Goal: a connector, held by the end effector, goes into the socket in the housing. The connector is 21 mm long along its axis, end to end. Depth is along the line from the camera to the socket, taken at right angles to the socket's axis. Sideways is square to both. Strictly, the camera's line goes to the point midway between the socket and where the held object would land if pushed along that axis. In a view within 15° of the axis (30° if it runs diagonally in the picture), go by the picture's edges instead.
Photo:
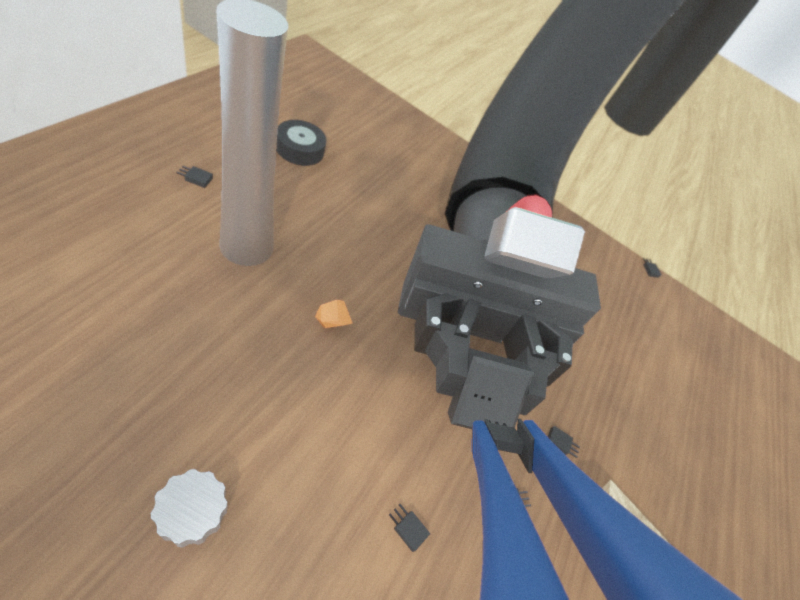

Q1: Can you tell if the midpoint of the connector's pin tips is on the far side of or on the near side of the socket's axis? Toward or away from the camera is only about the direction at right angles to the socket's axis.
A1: far side
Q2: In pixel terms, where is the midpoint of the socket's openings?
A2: (482, 397)
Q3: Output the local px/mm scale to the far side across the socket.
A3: 1.9
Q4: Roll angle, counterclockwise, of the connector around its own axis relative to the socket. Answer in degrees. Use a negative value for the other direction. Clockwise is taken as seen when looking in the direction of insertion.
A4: 2.9
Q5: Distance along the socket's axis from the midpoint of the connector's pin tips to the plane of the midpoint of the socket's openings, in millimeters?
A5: 24.0 mm
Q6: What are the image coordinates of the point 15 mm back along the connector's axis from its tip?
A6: (505, 439)
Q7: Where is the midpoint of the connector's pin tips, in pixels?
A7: (496, 422)
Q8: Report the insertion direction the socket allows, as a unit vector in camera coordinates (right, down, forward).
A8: [-0.05, -0.19, 0.98]
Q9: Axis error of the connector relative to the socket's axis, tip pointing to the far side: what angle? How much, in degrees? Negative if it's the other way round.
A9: -0.1
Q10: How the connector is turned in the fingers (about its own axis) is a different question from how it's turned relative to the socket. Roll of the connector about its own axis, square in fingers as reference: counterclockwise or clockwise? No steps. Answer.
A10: clockwise
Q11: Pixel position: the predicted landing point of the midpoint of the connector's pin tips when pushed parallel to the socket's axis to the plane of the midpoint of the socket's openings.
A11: (484, 400)
